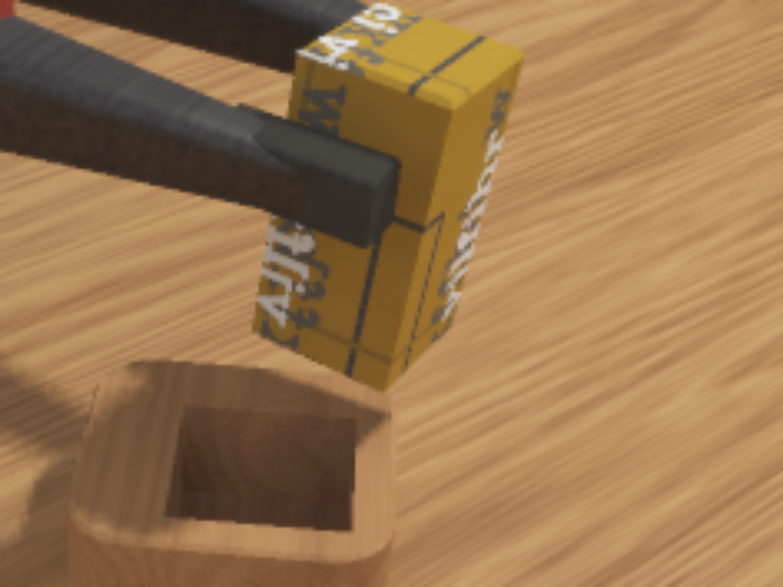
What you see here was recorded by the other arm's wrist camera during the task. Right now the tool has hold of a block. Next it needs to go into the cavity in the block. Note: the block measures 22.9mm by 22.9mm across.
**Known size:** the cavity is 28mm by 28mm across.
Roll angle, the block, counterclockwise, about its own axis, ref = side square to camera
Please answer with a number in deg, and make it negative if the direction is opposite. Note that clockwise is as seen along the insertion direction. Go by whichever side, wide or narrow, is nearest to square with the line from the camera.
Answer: -22
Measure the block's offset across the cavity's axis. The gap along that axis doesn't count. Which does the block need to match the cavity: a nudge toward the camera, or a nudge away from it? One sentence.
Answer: It needs a nudge toward the camera.
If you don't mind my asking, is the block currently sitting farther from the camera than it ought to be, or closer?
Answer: farther
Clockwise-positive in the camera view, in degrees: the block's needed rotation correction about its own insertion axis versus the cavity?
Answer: -27°
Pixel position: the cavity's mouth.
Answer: (264, 465)
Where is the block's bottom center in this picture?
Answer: (352, 333)
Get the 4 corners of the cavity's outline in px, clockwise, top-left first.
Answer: (184, 405), (356, 418), (352, 533), (163, 517)
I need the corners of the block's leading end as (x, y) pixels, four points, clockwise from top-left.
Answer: (258, 336), (326, 280), (443, 330), (380, 392)
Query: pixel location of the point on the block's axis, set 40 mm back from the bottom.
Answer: (405, 90)
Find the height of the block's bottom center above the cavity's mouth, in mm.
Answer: 16.4 mm
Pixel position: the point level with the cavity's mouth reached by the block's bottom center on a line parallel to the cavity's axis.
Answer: (343, 418)
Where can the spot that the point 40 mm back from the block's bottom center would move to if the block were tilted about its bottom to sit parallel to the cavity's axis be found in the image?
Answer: (378, 87)
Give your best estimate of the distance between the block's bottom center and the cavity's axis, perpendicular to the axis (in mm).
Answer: 18.1 mm
